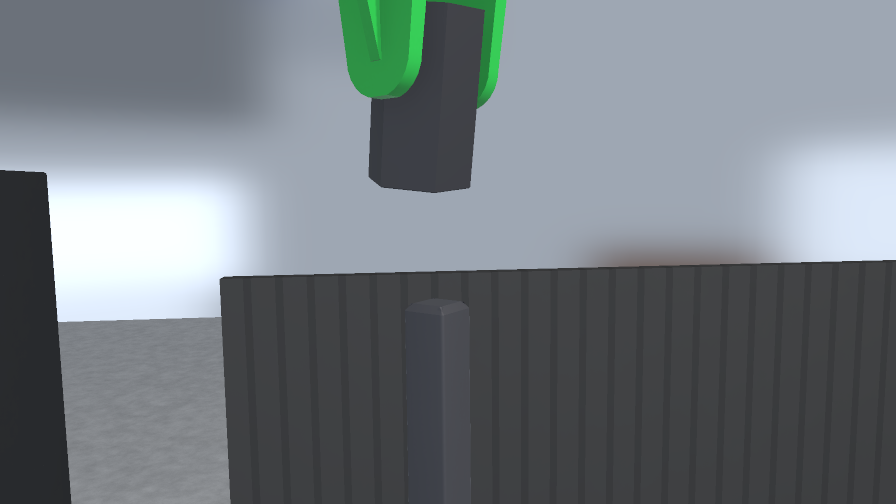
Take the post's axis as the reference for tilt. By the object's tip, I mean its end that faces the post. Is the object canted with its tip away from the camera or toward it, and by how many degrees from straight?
Tip away from the camera, 10.3°
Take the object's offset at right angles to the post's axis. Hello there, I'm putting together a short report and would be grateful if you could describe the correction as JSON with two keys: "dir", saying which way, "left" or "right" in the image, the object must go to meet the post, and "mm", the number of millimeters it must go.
{"dir": "right", "mm": 4.4}
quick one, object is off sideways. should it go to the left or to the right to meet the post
to the right
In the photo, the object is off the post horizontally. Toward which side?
The left side
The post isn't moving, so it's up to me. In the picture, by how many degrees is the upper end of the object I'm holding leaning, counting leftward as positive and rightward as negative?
-4.5°
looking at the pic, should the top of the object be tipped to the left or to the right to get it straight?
left
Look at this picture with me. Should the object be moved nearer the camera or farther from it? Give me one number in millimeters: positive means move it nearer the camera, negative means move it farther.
+3.5 mm
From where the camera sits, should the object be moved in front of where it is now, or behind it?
in front
